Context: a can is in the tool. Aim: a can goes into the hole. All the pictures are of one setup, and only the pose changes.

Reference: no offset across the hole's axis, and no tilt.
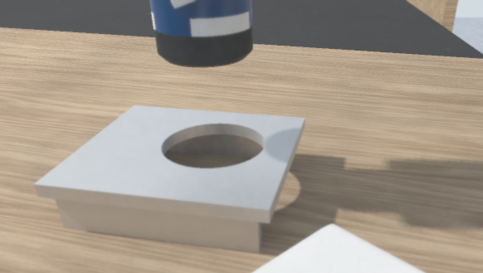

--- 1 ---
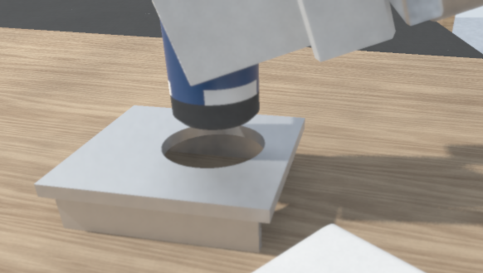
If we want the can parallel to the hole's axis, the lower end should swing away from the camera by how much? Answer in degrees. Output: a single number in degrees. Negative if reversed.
0
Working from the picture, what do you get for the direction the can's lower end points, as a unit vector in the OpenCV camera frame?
[0.00, 0.84, 0.54]

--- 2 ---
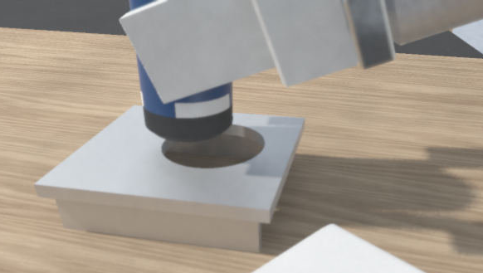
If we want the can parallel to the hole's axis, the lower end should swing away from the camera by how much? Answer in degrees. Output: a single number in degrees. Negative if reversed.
-1
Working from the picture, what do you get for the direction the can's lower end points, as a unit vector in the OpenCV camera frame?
[-0.04, 0.84, 0.54]

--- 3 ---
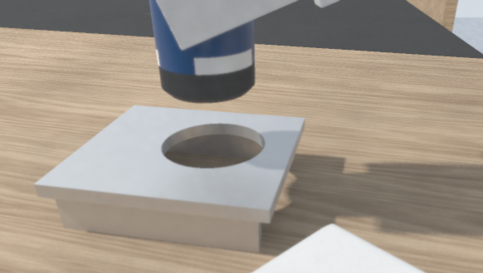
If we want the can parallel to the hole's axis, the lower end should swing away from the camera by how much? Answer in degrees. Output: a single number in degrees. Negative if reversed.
0
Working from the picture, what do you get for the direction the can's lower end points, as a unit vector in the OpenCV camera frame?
[0.00, 0.84, 0.54]

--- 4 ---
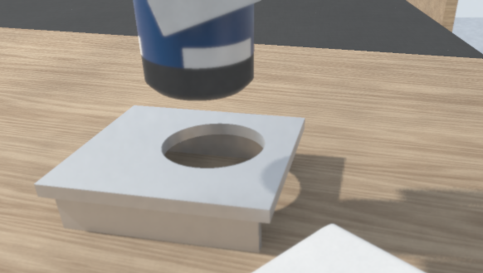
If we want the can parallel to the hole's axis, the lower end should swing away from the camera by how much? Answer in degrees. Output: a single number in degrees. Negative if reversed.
-3
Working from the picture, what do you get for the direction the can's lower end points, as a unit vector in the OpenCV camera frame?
[-0.02, 0.82, 0.57]

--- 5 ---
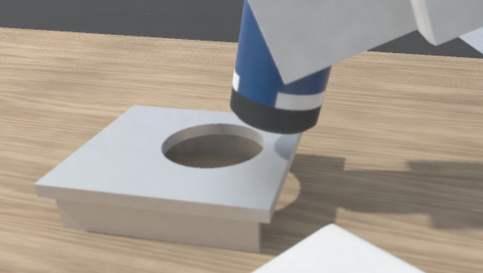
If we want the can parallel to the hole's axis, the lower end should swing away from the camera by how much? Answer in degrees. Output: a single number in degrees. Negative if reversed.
-1
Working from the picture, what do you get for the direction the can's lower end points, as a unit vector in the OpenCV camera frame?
[-0.19, 0.83, 0.53]

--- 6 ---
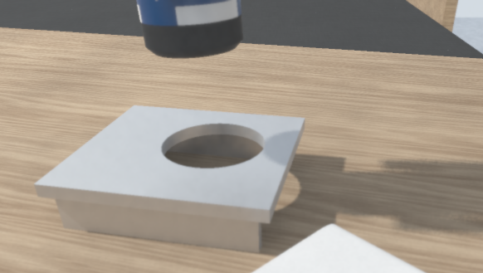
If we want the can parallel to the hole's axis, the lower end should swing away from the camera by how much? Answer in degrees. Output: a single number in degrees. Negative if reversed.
3
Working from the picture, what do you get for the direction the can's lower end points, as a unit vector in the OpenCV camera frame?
[0.05, 0.86, 0.50]

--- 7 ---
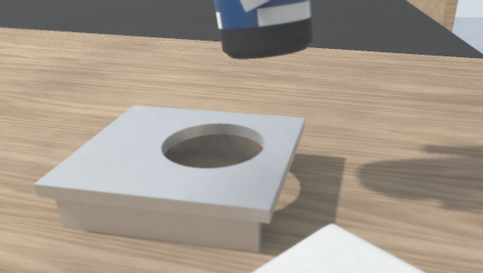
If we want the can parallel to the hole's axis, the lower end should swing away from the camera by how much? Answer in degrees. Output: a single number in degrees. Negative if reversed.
8
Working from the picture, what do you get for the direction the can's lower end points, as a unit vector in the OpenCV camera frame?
[0.12, 0.90, 0.43]
